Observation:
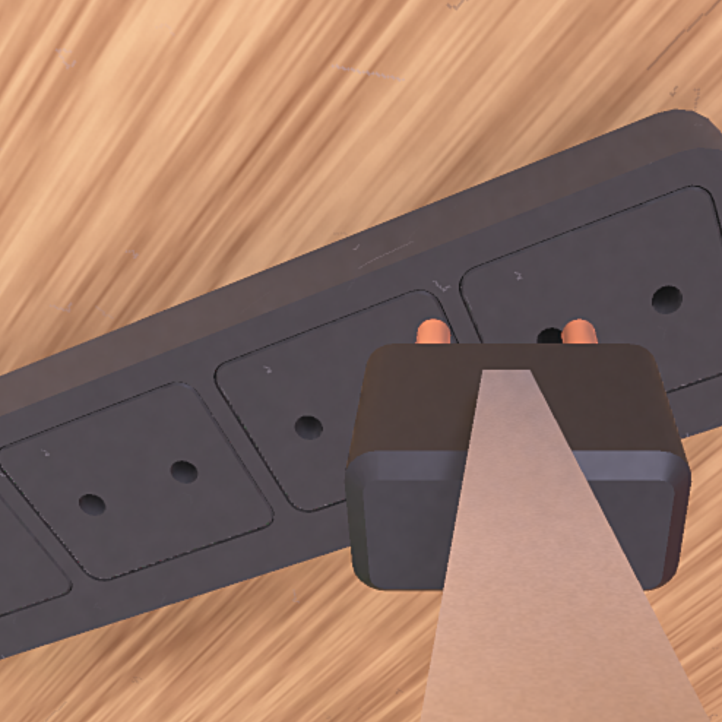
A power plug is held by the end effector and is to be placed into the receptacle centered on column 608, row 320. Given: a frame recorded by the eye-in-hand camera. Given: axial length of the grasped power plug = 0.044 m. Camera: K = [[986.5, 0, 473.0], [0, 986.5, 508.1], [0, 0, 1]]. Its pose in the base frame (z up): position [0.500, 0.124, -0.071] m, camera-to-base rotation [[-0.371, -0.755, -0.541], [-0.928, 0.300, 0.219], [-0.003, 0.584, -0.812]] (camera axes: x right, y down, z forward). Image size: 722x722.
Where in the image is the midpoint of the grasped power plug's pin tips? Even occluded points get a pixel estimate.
[506, 333]

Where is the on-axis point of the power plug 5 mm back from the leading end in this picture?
[507, 350]

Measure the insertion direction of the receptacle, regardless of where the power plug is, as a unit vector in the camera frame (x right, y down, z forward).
[0.00, -0.58, 0.81]

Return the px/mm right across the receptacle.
6.4

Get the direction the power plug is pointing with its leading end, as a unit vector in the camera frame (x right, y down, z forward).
[0.00, -0.58, 0.81]

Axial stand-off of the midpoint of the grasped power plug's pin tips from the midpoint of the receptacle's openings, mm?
24.3 mm

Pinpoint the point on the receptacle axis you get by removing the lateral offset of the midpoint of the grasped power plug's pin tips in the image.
[627, 396]

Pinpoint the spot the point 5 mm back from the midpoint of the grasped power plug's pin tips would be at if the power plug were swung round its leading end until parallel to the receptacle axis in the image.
[507, 350]

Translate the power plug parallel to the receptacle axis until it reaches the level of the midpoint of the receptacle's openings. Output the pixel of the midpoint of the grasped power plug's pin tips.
[502, 262]

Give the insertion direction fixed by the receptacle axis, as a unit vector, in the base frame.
[0.00, 0.00, -1.00]

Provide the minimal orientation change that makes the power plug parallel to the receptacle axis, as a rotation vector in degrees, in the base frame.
[0, 0, 0]

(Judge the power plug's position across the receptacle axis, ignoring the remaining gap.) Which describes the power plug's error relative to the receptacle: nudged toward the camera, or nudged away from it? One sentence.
It's nudged toward the camera.

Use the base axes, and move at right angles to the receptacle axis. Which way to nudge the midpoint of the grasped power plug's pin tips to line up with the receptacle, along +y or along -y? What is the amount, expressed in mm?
12.1 mm -y

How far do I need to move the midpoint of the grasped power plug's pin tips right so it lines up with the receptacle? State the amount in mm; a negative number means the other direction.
14.7

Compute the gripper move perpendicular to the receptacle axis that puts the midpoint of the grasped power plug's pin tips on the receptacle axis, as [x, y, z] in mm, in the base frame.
[-15.1, -12.1, 0.0]

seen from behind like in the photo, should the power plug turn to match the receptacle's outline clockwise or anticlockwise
anticlockwise
